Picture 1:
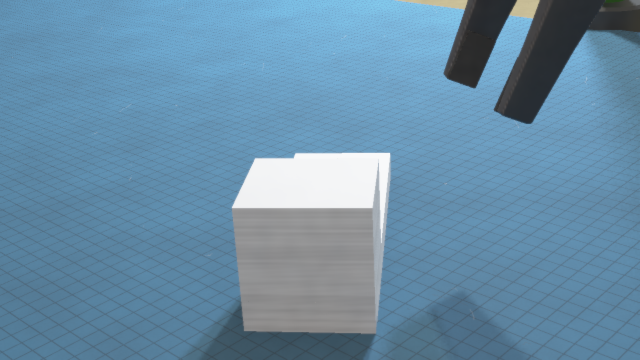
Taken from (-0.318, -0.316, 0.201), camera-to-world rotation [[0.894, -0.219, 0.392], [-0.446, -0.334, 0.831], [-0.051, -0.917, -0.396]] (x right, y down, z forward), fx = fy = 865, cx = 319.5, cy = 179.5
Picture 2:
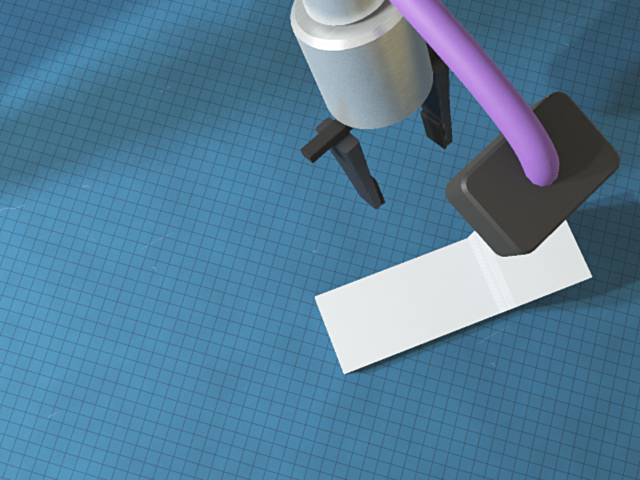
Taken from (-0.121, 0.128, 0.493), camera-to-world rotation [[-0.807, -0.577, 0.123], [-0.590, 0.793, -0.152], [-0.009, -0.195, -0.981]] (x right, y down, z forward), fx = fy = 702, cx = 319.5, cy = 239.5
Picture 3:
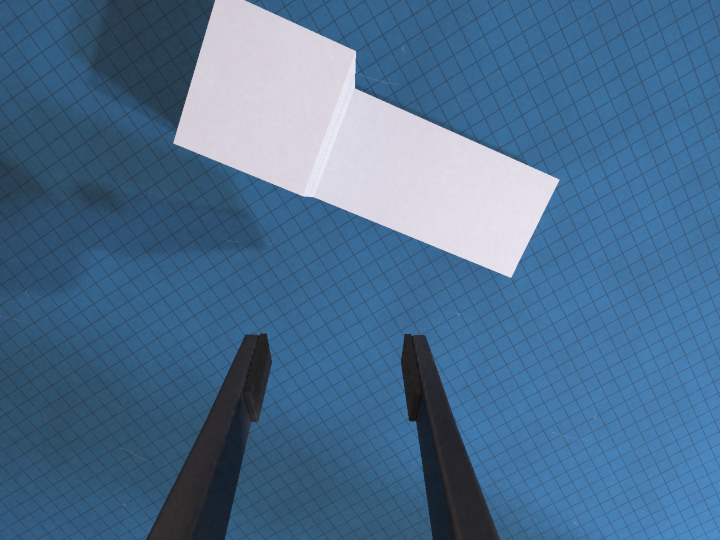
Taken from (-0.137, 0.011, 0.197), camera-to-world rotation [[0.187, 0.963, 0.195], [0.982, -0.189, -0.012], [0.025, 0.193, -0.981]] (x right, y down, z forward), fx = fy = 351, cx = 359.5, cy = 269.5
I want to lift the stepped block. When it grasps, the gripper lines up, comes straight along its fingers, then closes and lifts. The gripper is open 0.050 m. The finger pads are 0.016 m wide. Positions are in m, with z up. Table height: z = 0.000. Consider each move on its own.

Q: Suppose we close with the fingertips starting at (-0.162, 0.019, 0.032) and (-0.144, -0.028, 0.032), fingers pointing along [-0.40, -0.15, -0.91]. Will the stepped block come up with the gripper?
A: No

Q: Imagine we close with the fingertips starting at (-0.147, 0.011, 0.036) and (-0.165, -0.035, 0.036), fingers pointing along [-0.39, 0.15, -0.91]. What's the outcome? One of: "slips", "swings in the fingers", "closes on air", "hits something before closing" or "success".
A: hits something before closing
